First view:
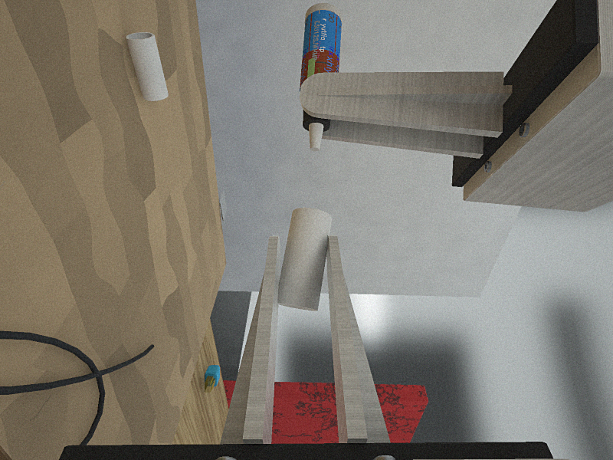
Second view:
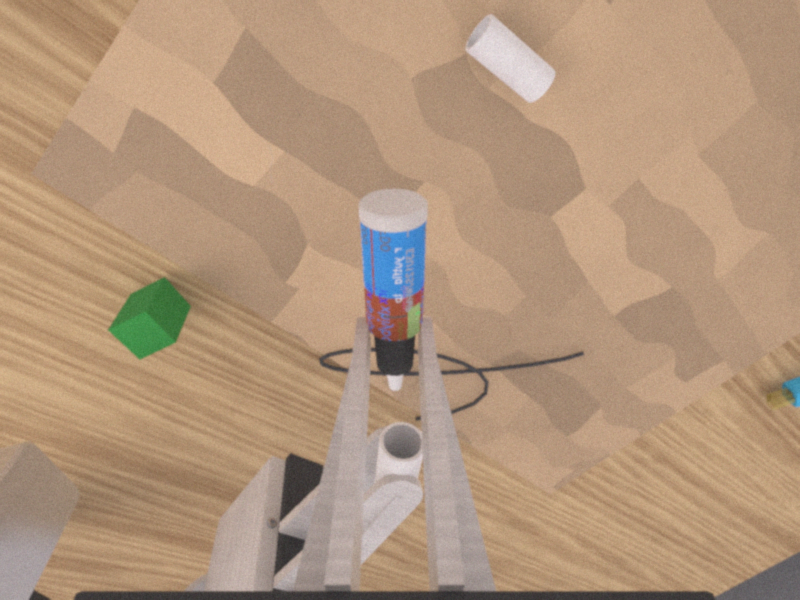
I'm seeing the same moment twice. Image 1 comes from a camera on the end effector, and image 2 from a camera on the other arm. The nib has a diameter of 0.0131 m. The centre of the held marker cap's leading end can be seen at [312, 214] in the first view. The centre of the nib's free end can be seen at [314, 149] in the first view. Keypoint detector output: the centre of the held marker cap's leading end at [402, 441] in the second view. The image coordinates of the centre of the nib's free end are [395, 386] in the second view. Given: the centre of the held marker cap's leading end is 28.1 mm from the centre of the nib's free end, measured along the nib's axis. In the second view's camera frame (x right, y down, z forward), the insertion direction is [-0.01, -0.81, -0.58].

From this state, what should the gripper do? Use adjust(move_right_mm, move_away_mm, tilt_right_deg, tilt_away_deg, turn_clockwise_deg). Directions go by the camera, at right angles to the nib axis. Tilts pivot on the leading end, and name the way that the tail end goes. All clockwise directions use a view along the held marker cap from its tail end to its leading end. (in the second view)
adjust(-2.4, 0.6, 5, -5, 0)

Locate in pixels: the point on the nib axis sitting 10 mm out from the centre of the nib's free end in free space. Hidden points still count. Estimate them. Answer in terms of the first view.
[313, 171]

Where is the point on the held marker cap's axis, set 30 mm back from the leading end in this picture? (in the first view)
[299, 286]

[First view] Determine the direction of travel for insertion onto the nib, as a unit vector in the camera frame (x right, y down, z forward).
[0.07, -0.97, 0.21]

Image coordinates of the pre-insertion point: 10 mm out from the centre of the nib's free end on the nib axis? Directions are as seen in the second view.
[395, 406]

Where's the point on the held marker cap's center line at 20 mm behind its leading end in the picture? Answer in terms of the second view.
[397, 469]

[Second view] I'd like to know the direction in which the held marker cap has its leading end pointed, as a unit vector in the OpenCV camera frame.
[0.09, -0.76, -0.65]

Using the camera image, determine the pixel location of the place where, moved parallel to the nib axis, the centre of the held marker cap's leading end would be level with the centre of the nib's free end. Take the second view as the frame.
[402, 387]

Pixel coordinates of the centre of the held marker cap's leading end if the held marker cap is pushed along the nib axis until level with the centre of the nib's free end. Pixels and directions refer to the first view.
[316, 151]

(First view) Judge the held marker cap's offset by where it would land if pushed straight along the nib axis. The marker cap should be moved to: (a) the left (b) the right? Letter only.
a

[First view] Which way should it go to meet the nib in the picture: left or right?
Left
